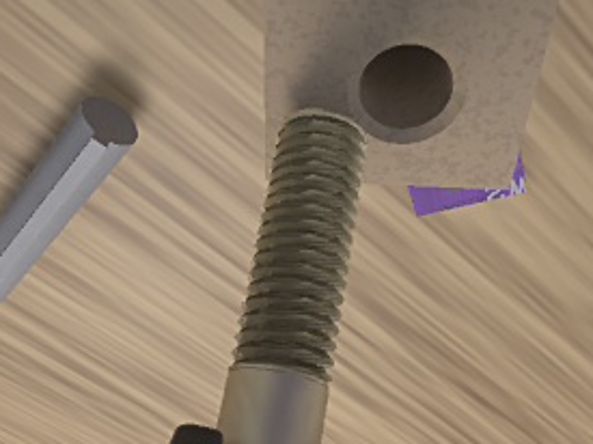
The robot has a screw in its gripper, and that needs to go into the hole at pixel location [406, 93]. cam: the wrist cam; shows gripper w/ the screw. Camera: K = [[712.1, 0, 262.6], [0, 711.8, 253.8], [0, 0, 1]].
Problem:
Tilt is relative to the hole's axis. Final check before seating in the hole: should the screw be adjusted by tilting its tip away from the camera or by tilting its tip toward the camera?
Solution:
It should be adjusted by tilting its tip 26° away from the camera.
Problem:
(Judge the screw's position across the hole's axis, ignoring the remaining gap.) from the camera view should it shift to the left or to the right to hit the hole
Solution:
to the right
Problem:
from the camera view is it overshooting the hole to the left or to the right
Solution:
to the left
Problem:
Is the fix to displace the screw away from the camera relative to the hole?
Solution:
No
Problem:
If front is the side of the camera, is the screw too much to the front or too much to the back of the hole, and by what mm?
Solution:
Too much to the back, 4.0 mm.
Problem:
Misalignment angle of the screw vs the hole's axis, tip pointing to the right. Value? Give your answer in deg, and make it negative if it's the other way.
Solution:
9
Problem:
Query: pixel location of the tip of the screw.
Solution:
(323, 132)
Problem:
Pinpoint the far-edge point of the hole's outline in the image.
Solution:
(405, 134)
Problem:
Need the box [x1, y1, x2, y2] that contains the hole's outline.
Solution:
[358, 49, 454, 134]
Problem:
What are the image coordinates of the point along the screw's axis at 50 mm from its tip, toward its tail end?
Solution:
(271, 417)
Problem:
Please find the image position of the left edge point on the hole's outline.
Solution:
(358, 96)
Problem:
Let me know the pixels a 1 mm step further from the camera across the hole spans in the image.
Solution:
5.2
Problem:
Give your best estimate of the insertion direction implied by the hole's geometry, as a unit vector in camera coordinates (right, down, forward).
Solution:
[0.09, -0.65, 0.75]
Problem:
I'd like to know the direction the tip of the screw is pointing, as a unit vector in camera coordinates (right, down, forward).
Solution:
[0.19, -0.91, 0.37]
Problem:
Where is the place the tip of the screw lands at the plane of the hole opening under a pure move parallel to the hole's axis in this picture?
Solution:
(324, 118)
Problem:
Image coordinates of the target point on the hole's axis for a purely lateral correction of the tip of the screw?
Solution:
(407, 107)
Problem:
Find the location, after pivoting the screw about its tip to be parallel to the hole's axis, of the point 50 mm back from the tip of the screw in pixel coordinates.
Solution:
(312, 347)
